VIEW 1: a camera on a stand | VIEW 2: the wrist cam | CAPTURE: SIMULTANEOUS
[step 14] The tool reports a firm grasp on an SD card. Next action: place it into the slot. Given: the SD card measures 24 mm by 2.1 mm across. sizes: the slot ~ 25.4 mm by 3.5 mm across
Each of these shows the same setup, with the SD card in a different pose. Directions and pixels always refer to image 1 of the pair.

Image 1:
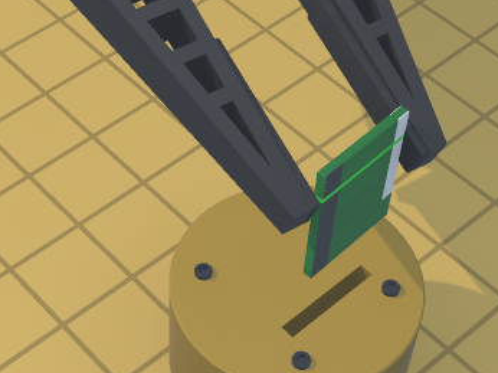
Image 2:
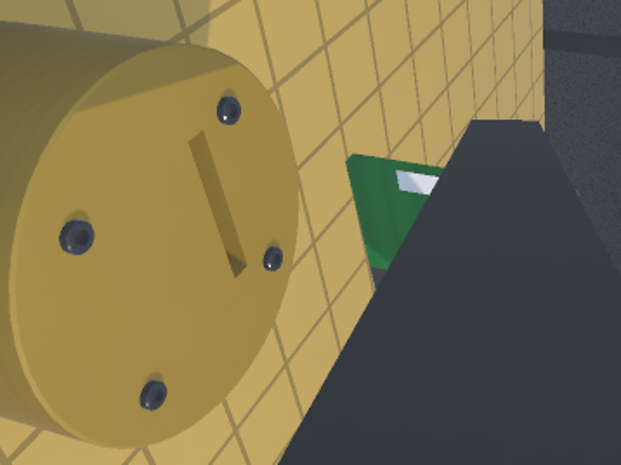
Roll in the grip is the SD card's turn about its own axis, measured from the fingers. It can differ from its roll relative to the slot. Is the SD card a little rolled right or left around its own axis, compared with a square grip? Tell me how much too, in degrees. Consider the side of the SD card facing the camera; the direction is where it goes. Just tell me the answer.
Right, 13.2°
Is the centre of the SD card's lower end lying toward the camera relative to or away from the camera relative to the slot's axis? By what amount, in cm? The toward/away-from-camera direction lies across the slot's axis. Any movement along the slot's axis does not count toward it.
Toward, 0.12 cm
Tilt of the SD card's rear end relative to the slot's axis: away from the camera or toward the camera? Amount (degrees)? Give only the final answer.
0.0°
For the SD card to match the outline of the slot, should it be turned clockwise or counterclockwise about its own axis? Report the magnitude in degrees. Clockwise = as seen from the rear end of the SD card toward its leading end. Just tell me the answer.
Clockwise, 2.5°
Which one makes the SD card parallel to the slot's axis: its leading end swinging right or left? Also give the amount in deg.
0.0°
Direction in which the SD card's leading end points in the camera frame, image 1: [0.01, 0.64, 0.77]

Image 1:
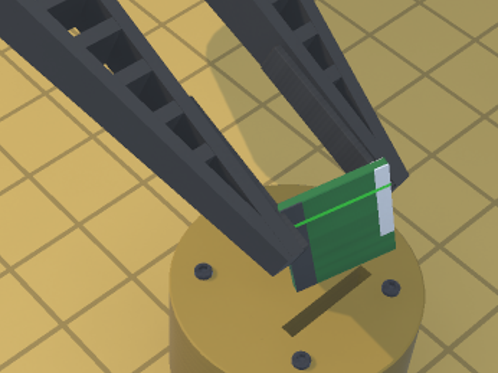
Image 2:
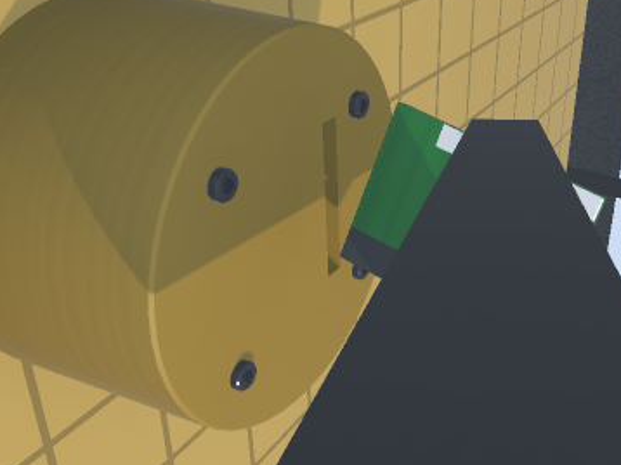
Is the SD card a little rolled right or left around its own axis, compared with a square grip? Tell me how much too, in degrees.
Left, 21.4°
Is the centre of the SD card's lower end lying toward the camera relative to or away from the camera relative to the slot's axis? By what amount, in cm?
Away, 0.46 cm
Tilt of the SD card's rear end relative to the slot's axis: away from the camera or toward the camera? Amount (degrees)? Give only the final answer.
Toward, 6.3°
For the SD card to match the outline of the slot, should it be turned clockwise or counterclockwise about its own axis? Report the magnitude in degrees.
Counterclockwise, 20.6°
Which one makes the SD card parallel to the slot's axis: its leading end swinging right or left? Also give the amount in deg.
Left, 9.8°
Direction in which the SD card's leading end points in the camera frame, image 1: [0.20, 0.58, 0.79]

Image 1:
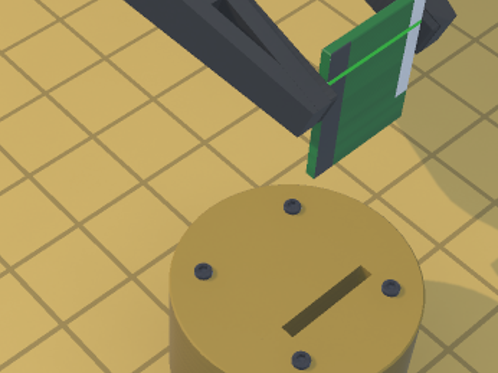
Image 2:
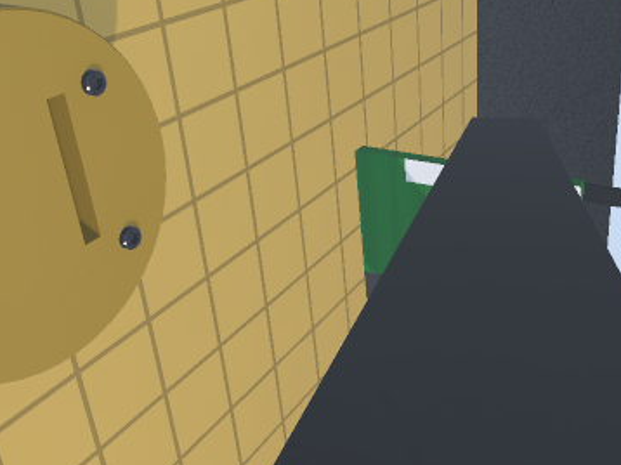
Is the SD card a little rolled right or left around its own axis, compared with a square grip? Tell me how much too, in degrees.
0.0°
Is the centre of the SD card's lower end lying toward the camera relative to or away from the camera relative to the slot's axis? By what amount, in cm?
0.00 cm
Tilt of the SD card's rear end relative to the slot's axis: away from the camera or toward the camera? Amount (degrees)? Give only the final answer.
0.0°
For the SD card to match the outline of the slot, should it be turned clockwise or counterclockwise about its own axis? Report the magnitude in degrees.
0.0°
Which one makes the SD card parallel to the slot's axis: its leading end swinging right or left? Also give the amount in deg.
0.0°
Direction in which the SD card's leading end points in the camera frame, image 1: [0.01, 0.64, 0.77]

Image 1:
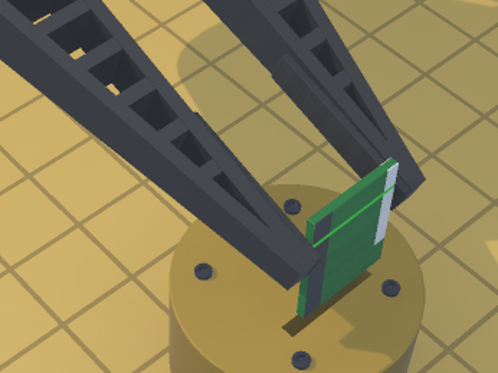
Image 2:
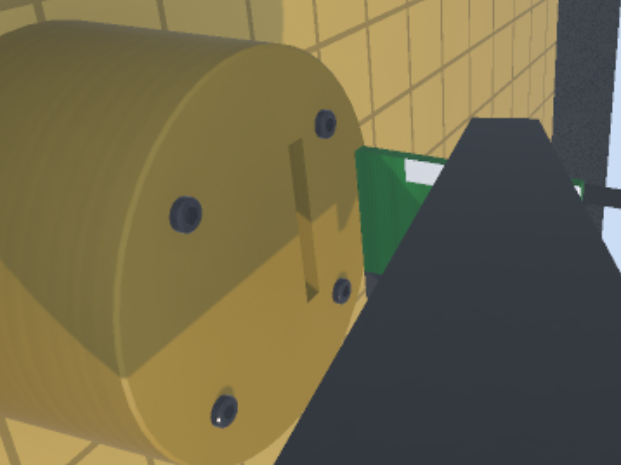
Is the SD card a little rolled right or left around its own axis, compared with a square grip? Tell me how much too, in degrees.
0.0°
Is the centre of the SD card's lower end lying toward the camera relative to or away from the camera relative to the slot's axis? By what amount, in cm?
Toward, 0.13 cm
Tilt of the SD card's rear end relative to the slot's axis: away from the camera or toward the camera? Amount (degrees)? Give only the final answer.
Away, 0.6°
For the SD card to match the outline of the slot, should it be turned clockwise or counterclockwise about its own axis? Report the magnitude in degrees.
0.0°
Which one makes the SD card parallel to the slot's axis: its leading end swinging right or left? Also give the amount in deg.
Left, 0.9°
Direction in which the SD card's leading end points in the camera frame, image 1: [0.02, 0.65, 0.76]

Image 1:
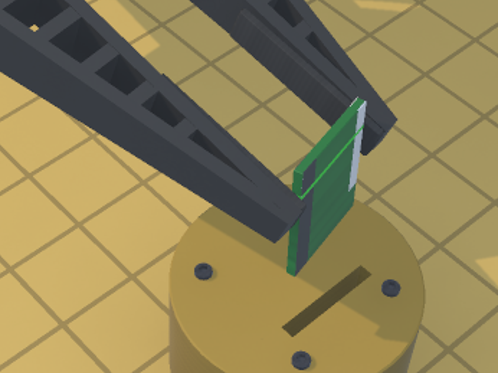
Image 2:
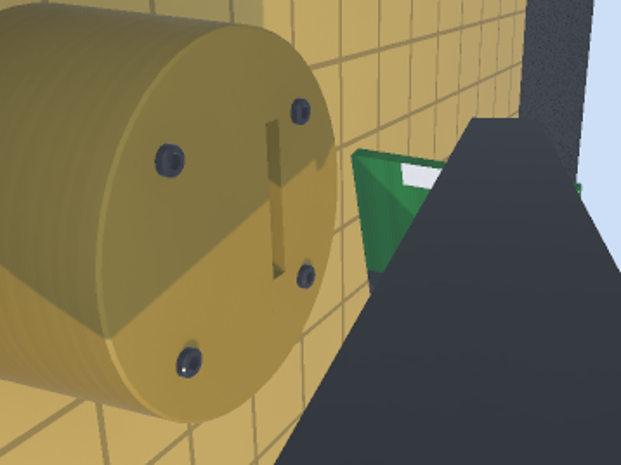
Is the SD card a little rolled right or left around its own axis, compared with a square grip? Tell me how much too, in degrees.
Right, 5.5°
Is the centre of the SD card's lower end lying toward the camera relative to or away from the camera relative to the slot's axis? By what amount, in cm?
Away, 0.34 cm
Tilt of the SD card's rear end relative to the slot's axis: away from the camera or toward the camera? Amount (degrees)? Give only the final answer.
Away, 1.7°
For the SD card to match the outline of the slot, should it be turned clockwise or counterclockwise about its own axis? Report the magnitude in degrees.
Clockwise, 12.8°
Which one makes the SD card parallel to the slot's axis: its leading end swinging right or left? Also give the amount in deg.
Left, 1.9°
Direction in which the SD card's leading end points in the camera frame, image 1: [0.04, 0.67, 0.74]
